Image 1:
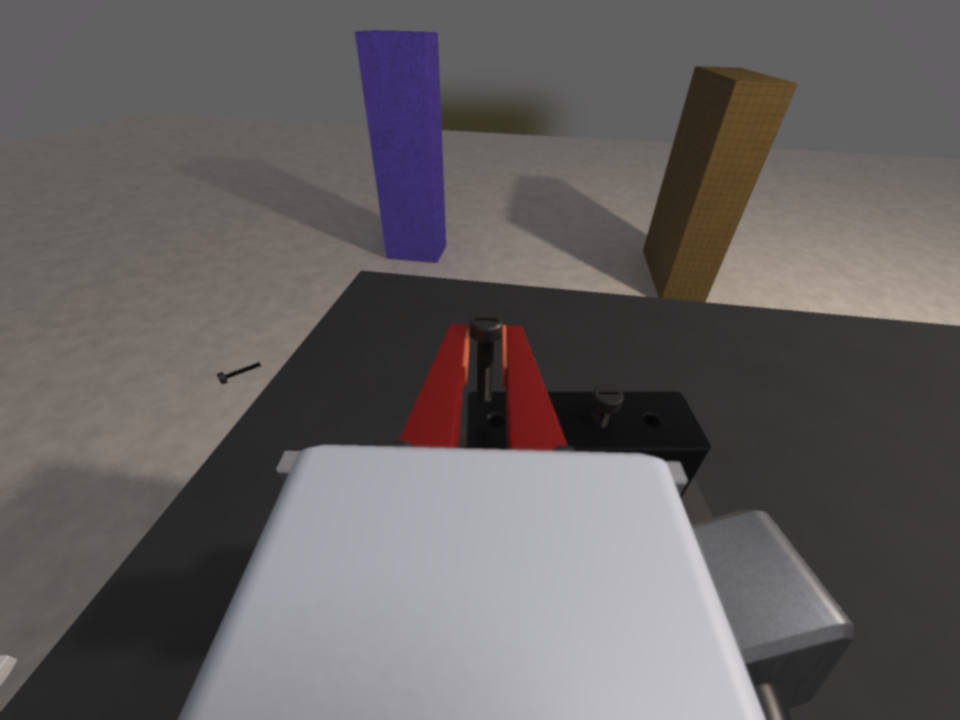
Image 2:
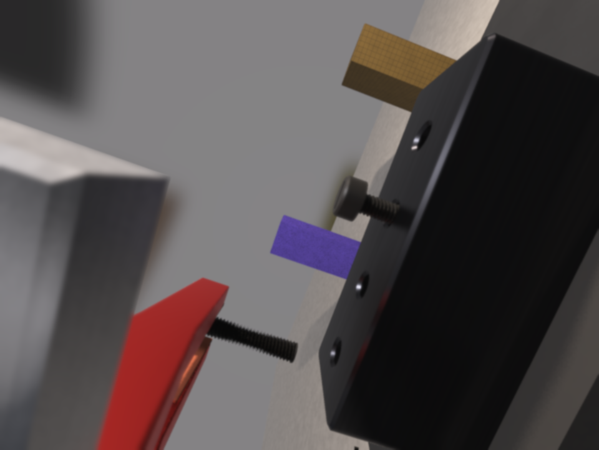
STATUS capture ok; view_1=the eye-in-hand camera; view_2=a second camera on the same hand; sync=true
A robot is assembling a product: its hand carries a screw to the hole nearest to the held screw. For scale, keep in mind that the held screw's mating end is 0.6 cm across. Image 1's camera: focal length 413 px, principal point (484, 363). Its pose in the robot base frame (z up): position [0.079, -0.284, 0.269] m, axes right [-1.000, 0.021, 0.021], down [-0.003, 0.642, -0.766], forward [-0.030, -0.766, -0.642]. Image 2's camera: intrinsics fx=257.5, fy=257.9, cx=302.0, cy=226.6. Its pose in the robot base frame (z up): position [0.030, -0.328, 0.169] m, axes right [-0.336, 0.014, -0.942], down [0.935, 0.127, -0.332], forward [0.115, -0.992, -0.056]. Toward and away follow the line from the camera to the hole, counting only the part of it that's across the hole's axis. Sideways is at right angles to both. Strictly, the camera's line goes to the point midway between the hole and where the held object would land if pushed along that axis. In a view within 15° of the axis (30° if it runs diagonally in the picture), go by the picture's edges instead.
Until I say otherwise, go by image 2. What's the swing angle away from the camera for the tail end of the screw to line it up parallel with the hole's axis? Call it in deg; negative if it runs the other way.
0

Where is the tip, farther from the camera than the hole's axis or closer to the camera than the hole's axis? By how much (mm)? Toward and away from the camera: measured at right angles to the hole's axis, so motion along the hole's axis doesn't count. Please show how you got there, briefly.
Image 2: tip at (295, 352), hole at (335, 351)
Image 1: tip at (484, 397), hole at (496, 419)
Let g be the gap along the axis, d the offset away from image 2's camera, and s the offset downward in image 2
s ≈ 3.6 mm
In image 2 it looks 11.5 mm out along the axis: 0.95 g + 0.3 d - 0.01 s = 11.5
In image 1 it looks -5.5 mm across the axis (right is positive): -0.58 d - 0.81 s = -5.5
Solving: g = 10.7 mm, d = 4.5 mm
Final answer: 4.5 mm farther

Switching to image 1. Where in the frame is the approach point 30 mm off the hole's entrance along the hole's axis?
(500, 363)

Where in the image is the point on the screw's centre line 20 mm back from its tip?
(485, 358)

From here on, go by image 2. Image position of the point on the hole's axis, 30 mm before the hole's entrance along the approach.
(237, 319)

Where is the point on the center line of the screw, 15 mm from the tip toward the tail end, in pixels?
(247, 337)

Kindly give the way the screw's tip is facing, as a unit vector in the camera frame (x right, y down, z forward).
[0.94, 0.33, 0.06]

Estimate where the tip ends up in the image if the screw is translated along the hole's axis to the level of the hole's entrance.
(328, 363)

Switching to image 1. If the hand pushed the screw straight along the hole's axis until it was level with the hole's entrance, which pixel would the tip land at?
(483, 416)
